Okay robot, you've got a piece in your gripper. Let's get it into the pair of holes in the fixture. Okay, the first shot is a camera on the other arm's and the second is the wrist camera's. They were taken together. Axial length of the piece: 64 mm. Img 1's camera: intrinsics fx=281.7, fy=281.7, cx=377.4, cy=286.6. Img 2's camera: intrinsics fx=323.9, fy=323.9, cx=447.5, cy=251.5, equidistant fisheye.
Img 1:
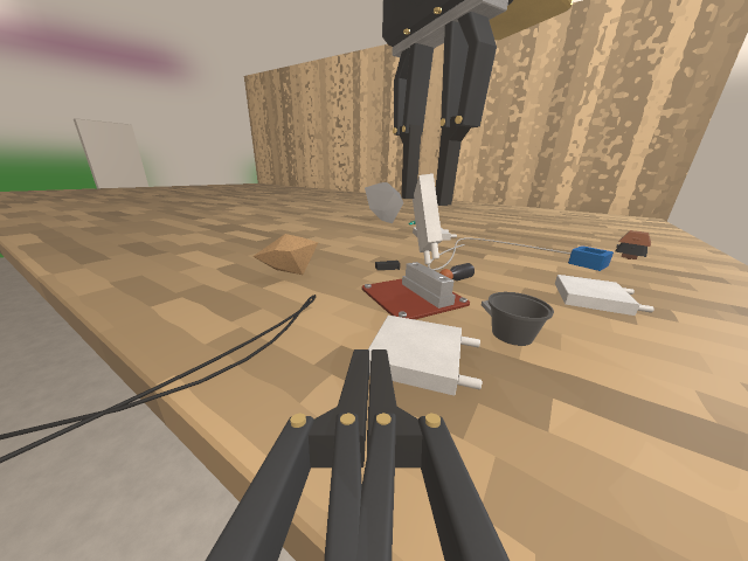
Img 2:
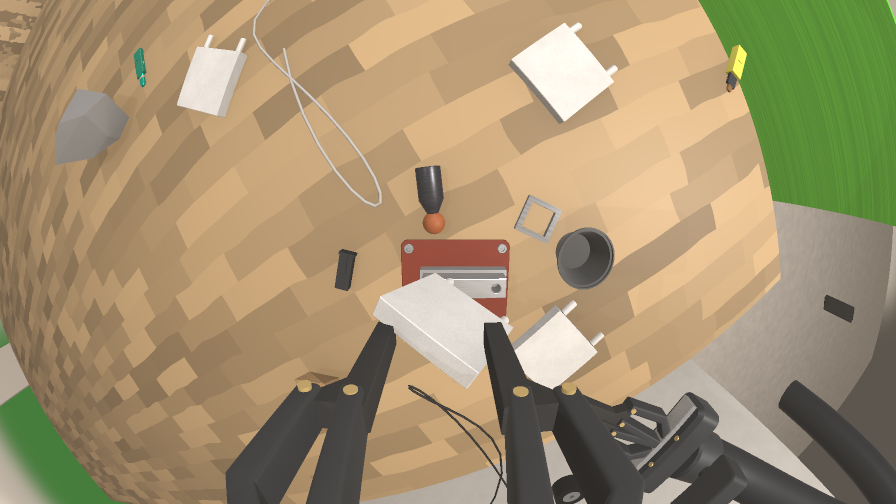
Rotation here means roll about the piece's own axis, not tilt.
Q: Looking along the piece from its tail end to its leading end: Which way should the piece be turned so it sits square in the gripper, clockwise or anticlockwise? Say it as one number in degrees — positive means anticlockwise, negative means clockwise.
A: 28.7
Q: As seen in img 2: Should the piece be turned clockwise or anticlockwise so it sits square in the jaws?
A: anticlockwise
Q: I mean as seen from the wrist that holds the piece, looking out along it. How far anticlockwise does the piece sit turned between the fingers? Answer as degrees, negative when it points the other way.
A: -28.7
